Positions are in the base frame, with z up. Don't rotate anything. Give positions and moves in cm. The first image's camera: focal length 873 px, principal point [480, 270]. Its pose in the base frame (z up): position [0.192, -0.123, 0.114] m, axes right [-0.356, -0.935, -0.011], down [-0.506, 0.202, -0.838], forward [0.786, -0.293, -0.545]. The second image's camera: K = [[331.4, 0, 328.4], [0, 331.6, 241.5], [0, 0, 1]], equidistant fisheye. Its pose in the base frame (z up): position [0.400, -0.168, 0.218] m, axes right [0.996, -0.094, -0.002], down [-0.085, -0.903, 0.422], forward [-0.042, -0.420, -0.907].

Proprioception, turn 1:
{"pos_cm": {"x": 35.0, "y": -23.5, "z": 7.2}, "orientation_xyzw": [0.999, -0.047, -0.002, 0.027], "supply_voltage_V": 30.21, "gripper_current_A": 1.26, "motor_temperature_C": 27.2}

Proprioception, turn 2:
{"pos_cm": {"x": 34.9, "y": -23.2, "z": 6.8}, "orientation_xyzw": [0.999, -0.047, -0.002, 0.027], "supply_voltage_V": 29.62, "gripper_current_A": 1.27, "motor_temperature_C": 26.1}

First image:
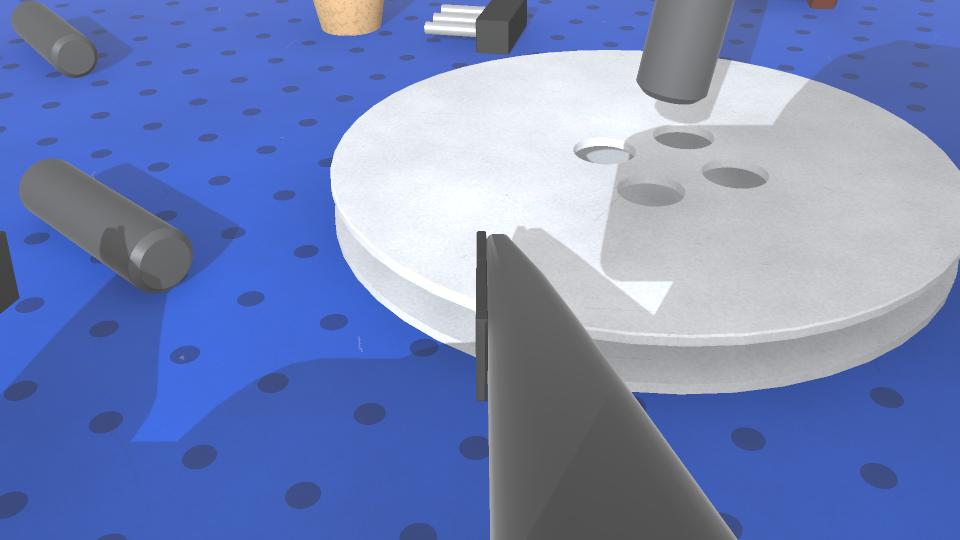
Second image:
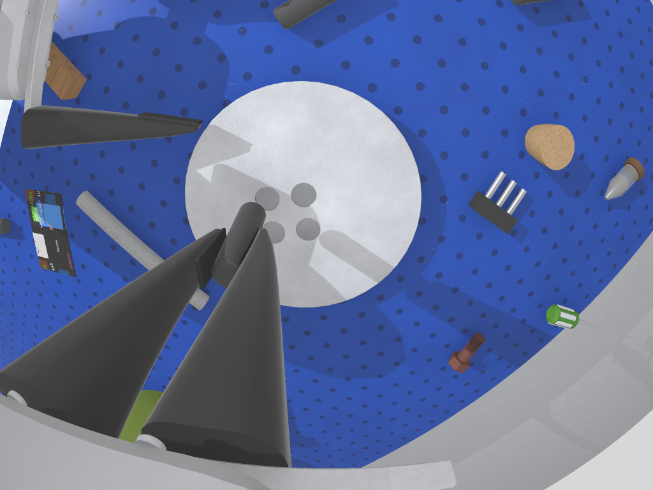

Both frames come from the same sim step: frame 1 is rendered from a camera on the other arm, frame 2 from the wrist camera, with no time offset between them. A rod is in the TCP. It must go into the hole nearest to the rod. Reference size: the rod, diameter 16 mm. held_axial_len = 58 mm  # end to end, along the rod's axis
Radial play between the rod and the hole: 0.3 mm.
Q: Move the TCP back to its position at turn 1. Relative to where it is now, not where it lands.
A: {"x": 0.1, "y": -0.3, "z": 0.4}
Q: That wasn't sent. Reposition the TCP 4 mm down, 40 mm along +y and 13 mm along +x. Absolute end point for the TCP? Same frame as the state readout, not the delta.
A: {"x": 36.2, "y": -19.2, "z": 6.4}
